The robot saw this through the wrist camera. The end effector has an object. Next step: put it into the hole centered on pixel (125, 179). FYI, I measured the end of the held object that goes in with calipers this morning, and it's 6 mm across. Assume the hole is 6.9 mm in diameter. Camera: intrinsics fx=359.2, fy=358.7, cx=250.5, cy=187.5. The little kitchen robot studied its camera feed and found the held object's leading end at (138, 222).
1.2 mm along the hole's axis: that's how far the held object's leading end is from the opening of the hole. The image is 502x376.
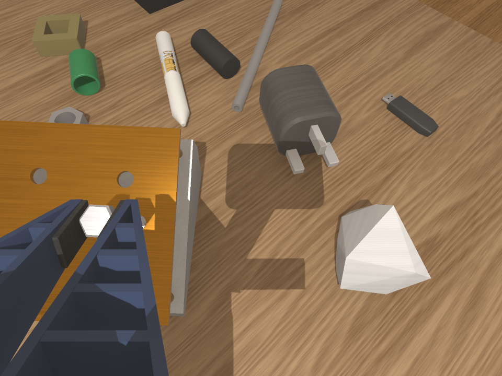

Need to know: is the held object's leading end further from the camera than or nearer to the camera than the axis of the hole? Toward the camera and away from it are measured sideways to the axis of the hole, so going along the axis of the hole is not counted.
nearer
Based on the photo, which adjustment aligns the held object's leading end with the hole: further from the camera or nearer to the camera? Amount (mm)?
10.3 mm further
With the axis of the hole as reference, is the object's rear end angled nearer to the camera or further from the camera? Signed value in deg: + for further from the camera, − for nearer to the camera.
0
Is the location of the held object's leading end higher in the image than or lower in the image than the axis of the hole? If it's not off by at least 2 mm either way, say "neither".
lower
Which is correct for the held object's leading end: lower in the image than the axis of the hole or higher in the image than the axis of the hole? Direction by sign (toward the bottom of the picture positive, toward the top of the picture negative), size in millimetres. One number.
15.9
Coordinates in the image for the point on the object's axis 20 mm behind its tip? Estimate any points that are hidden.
(122, 221)
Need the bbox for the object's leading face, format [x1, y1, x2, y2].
[131, 215, 145, 229]
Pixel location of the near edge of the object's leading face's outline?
(145, 224)
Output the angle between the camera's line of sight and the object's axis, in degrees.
16
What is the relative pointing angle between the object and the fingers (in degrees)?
35
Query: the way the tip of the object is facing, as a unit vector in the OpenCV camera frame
[-0.03, 0.11, 0.99]
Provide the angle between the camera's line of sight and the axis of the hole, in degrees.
19
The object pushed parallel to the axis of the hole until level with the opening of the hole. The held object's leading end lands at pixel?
(139, 222)
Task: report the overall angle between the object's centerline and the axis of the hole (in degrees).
0
